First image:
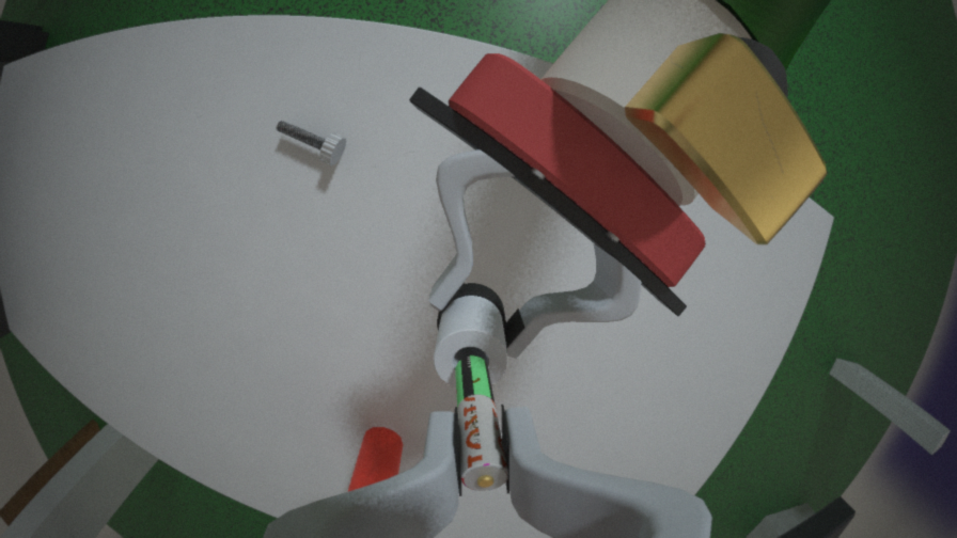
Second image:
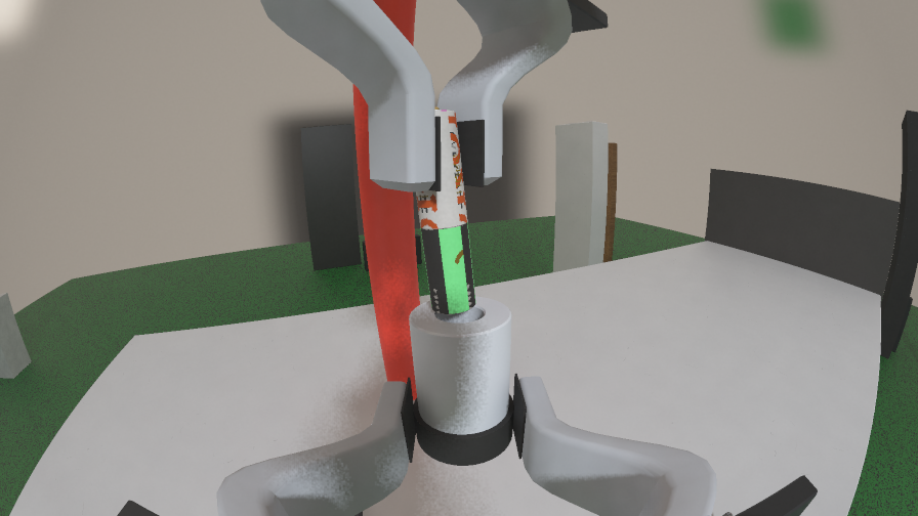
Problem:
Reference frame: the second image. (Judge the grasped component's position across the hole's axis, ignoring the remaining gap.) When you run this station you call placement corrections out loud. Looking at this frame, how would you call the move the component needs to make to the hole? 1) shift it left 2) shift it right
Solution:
2

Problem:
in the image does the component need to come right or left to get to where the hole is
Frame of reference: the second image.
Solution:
right

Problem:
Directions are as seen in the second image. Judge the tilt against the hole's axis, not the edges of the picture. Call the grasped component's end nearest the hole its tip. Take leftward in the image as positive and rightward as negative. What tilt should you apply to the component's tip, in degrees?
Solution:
4°

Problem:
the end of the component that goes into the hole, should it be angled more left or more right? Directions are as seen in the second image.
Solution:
left

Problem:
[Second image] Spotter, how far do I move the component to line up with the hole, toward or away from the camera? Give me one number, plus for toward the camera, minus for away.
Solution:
+1 mm

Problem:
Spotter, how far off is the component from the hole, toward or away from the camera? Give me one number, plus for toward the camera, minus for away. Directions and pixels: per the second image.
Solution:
-1 mm

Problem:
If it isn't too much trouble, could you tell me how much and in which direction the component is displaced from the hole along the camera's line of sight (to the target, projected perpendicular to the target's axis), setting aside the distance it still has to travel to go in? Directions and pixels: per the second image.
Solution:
1 mm away from the camera
